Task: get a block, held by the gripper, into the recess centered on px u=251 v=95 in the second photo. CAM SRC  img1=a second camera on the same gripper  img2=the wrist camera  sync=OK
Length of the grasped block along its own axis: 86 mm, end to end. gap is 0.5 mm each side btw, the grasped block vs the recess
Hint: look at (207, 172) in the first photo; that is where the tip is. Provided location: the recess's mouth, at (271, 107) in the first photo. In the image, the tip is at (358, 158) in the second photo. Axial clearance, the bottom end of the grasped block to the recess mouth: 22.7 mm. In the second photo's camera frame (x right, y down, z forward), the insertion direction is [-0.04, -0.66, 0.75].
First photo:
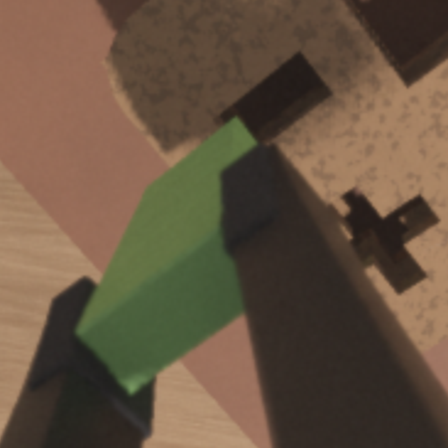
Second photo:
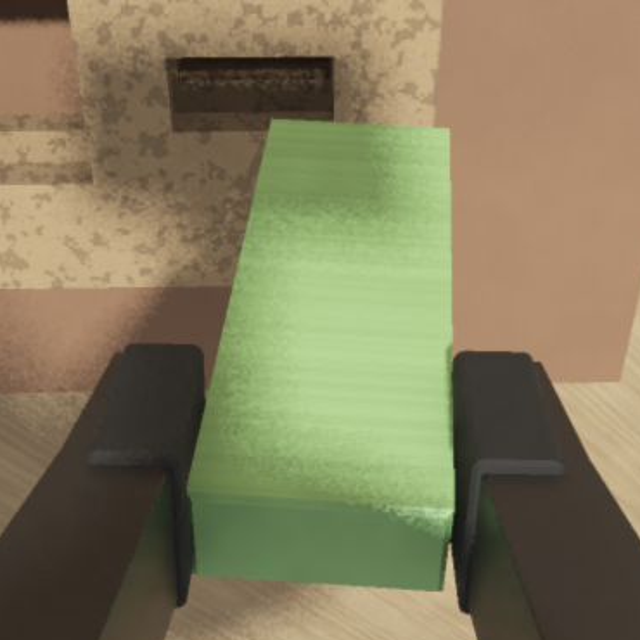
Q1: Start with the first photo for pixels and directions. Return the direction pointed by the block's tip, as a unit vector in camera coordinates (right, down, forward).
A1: [0.08, -0.35, 0.93]
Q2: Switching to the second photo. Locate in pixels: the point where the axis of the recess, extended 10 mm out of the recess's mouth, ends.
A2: (250, 121)
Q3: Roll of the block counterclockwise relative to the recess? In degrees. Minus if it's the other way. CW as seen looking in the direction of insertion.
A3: -1
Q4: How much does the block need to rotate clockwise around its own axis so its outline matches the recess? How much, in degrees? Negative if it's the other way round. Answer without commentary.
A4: -1
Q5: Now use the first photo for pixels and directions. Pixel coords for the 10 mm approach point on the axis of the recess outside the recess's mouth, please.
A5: (268, 116)
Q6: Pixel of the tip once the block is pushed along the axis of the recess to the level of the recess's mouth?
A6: (219, 146)
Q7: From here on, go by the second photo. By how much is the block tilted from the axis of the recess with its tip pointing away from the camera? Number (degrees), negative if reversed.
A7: 0
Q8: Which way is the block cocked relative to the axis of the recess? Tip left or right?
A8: right
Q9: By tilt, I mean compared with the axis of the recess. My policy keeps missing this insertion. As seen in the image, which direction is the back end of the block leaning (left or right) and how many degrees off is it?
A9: Left, 6 degrees
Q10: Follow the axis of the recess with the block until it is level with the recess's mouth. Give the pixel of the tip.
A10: (351, 95)
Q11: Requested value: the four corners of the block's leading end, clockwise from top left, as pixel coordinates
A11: (276, 120), (444, 130), (438, 195), (277, 186)
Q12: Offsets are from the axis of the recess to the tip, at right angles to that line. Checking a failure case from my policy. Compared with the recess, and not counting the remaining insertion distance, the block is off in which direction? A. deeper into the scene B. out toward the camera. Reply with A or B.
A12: A
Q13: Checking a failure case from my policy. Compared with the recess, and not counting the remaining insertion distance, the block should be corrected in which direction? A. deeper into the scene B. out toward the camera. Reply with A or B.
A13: B
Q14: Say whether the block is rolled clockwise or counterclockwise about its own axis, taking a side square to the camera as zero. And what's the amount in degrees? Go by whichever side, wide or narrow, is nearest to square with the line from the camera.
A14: counterclockwise, 3°
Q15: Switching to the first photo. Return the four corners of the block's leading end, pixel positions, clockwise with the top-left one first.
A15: (151, 186), (235, 119), (265, 157), (180, 222)
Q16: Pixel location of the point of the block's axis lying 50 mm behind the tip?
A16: (191, 237)
